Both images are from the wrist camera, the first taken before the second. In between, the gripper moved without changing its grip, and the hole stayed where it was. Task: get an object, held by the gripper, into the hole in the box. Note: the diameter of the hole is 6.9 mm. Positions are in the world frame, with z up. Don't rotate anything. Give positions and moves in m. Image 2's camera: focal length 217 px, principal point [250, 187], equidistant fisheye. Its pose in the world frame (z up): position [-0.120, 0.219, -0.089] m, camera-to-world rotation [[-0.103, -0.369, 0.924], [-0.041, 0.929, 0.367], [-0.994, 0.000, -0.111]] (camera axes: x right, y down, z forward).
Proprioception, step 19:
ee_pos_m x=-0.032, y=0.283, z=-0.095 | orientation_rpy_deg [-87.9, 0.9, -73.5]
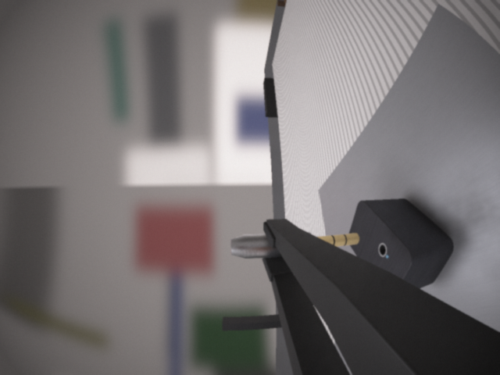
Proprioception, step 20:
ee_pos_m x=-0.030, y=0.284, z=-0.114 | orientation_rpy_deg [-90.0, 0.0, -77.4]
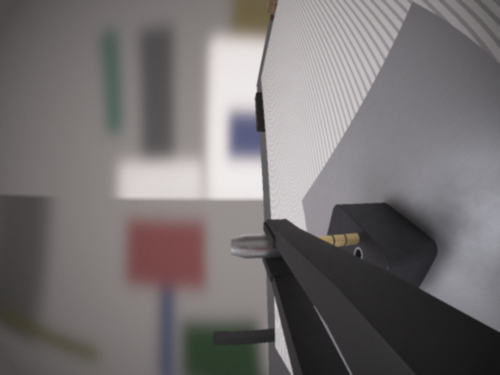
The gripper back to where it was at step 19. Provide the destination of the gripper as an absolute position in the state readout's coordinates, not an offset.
x=-0.032, y=0.283, z=-0.095

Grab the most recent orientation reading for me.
[-90.0, 0.0, -77.4]

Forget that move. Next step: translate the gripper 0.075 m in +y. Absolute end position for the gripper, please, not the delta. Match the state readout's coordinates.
x=-0.030, y=0.359, z=-0.114
